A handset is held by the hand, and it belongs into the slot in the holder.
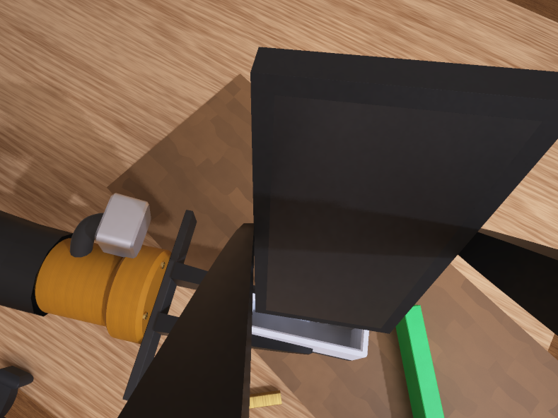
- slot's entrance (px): (305, 323)
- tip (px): (321, 312)
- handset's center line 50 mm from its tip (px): (339, 264)
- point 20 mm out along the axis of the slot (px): (310, 318)
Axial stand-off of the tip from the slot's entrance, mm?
Hard to tell from nearly end-on: about 36 to 61 mm. A look from the side would help.
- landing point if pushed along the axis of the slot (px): (308, 326)
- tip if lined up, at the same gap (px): (318, 309)
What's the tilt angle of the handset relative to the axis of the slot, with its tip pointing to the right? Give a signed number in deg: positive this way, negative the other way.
+1
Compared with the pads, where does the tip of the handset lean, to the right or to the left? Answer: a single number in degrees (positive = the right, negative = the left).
0
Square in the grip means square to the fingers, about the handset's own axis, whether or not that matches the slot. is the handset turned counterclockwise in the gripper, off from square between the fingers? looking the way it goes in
no
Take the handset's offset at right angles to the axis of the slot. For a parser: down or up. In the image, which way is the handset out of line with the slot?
down
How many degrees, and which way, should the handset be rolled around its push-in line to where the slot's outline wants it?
2° clockwise.
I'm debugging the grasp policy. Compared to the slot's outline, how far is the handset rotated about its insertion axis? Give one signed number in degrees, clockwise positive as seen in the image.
-2°
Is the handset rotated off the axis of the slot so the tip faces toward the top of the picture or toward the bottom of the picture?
down
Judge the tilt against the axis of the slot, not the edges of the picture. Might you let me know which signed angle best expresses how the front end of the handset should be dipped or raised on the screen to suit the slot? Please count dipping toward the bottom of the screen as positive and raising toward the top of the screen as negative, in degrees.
-12°
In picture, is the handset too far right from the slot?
Yes
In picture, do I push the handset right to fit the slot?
No
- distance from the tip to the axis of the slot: 2.3 mm
